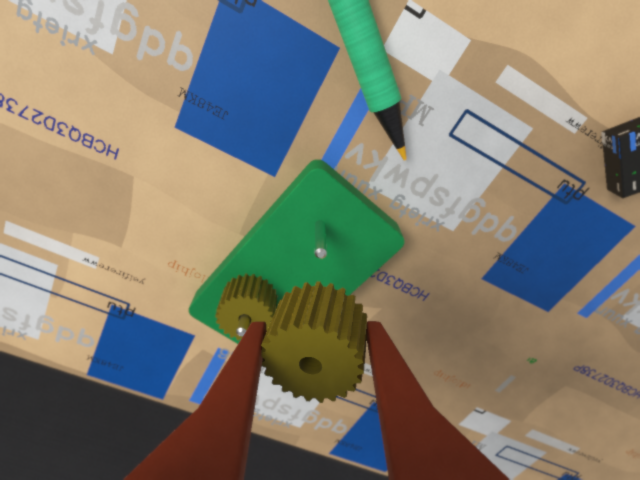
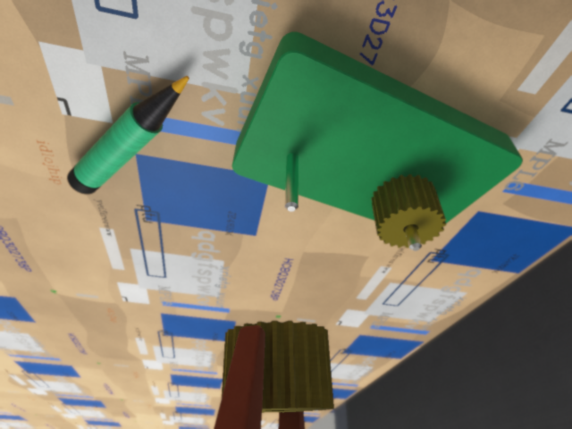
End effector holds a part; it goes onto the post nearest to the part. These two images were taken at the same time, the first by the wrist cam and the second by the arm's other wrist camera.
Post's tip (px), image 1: (320, 254)
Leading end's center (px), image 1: (321, 319)
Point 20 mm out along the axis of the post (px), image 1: (321, 281)
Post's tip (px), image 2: (291, 209)
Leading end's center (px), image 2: (276, 333)
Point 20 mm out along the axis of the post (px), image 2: (290, 253)
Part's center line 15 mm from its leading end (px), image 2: (277, 391)
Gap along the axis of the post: 46.9 mm
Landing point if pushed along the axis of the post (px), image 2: (282, 210)
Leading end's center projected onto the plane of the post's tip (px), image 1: (320, 247)

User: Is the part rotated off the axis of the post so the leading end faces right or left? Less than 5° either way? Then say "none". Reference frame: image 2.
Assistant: none

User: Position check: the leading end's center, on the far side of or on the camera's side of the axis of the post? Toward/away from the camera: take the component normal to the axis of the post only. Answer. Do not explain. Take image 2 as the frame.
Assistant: Far side

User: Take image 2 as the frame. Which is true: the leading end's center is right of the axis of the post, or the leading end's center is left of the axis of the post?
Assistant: Left

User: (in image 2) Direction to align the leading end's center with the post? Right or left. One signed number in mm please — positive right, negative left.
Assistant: 3.4

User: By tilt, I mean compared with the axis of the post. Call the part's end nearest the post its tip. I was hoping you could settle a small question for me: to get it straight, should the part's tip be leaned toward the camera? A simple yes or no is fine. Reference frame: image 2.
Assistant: No

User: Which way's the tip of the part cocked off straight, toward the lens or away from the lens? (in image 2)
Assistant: Toward
